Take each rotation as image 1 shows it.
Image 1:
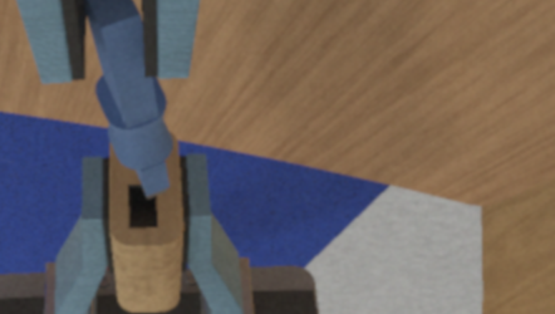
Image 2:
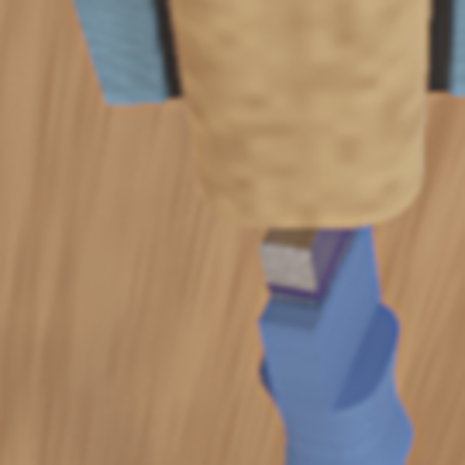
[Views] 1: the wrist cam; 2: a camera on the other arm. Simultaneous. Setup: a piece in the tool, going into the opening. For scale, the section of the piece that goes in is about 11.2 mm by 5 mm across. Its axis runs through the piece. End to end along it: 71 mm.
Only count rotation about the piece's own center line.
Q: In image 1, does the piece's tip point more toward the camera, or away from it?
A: Away
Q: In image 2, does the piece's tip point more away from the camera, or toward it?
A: Toward
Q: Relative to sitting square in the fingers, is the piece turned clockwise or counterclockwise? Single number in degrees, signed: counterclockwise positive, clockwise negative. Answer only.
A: 19
